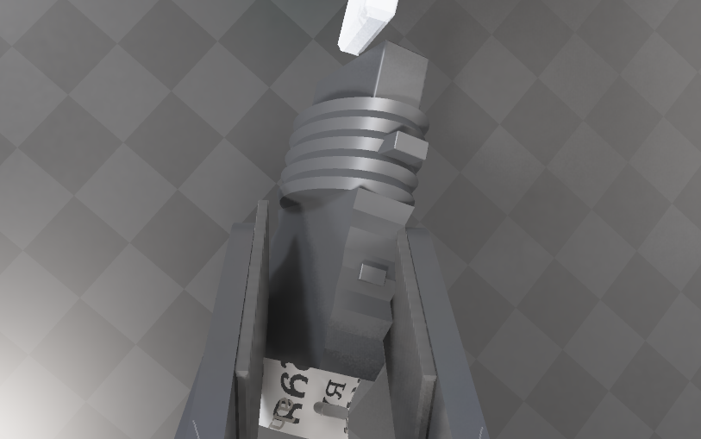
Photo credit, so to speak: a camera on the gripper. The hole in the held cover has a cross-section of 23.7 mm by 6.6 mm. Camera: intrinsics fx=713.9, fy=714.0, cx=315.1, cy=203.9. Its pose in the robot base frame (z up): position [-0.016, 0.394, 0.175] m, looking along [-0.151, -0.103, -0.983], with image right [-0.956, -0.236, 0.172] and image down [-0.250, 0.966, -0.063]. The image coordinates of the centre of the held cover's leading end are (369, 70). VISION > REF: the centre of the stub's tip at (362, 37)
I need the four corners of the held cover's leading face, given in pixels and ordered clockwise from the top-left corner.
(316, 81), (386, 38), (431, 58), (355, 97)
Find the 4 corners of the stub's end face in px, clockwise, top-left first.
(367, 14), (388, 21), (357, 56), (340, 51)
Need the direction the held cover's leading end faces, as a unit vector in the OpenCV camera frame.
[0.21, -0.95, 0.23]
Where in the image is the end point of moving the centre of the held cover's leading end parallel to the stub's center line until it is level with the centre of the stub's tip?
(372, 59)
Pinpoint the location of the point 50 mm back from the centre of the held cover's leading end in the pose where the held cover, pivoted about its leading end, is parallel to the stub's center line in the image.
(304, 341)
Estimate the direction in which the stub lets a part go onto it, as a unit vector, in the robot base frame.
[0.00, -1.00, 0.00]
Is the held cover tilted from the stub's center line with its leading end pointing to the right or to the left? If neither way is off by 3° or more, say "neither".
neither
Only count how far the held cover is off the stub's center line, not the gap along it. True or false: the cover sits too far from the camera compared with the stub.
True
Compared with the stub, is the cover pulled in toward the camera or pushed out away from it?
Pushed out
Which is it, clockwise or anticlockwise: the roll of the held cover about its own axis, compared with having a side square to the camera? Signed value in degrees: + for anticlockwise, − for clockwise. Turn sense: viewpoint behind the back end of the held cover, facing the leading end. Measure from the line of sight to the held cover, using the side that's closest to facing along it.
-26
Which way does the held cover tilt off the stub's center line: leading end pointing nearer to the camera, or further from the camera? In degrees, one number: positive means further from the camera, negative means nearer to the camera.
7
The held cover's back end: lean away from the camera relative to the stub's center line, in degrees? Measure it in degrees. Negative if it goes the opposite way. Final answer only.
-7
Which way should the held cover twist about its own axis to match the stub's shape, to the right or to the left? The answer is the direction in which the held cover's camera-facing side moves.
left
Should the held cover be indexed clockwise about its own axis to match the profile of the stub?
no
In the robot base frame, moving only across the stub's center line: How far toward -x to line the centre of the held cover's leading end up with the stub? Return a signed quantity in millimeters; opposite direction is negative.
-4.3
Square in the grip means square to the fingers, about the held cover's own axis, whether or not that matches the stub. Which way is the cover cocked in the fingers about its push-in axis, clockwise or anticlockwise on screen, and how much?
clockwise, 25°
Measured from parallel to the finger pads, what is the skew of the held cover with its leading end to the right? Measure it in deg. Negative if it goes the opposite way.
11
